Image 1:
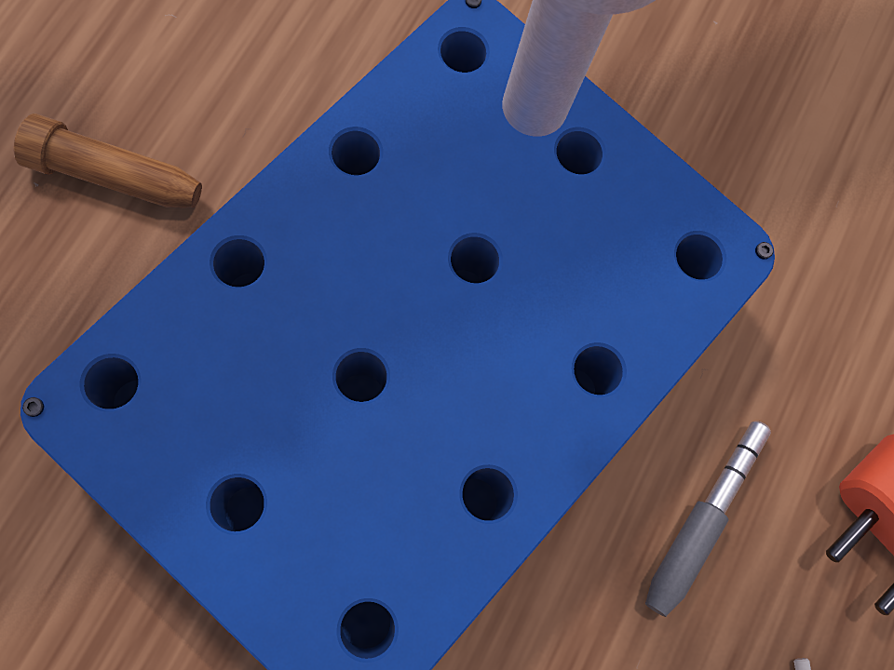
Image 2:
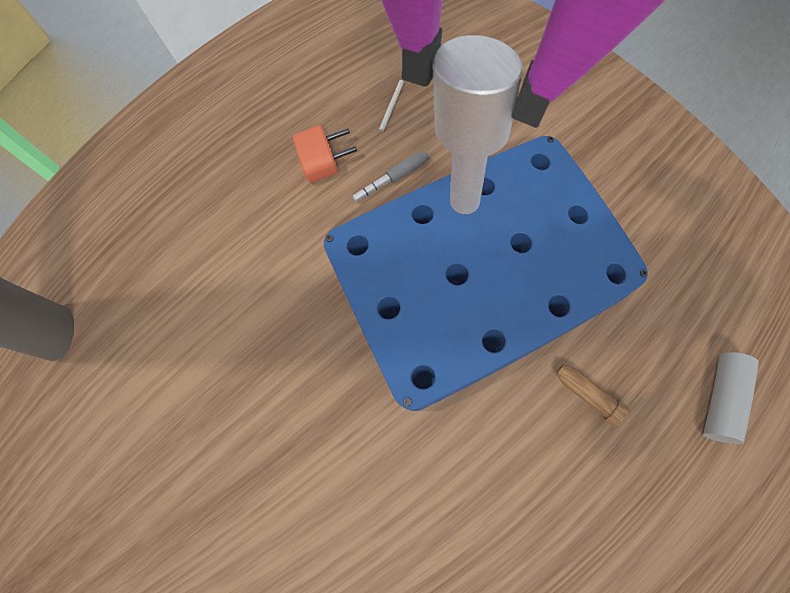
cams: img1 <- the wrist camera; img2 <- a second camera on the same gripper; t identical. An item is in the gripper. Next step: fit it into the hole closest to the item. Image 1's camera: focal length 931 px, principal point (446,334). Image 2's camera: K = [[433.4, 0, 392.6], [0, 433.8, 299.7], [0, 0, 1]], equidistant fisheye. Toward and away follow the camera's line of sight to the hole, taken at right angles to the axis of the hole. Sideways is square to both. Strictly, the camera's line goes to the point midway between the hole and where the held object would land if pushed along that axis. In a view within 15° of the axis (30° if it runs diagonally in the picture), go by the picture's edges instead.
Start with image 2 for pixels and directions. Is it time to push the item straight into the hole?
Yes. It's lined up and straight, so slide it straight in.

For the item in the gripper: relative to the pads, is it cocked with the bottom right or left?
Right
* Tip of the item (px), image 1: (535,106)
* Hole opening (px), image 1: (475,258)
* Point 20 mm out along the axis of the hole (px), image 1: (485,232)
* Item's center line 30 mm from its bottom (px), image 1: (572,7)
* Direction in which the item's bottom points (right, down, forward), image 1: [-0.09, 0.24, 0.97]
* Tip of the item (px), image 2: (464,201)
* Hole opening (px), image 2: (457,273)
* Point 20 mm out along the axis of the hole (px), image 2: (458,260)
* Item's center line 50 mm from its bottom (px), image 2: (473,118)
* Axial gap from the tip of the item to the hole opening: 83.9 mm
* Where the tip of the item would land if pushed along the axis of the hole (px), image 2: (457,274)
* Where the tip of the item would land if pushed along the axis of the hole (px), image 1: (475,258)
